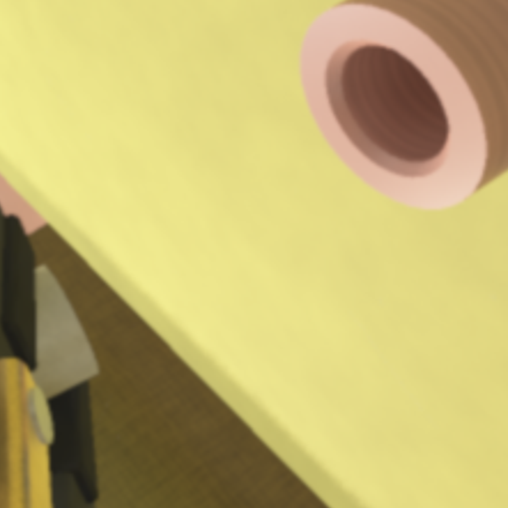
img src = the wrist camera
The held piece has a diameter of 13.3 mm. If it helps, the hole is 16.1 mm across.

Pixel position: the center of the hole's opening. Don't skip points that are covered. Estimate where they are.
[383, 110]
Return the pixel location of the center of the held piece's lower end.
[70, 319]
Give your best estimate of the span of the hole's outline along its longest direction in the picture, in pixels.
134
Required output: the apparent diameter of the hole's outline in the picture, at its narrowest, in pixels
84
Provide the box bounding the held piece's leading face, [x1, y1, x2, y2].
[43, 265, 98, 373]
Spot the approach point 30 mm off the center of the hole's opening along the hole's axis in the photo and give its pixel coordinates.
[184, 235]
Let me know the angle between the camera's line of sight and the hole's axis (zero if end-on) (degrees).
55
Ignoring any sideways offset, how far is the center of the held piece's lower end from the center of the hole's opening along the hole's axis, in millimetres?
47 mm
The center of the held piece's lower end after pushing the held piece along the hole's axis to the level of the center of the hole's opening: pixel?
[394, 113]
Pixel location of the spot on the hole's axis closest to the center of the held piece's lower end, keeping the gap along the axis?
[62, 312]
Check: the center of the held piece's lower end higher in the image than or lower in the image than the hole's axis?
lower
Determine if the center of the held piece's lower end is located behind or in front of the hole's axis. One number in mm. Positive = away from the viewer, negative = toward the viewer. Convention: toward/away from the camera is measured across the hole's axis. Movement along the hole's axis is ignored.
-1
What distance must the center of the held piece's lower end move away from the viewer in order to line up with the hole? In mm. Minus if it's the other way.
1
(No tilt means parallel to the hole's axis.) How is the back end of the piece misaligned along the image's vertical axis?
Tilted up
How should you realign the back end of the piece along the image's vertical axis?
Tilt it down
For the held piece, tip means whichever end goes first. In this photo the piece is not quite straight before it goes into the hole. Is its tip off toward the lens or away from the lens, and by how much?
Toward the lens, 6°
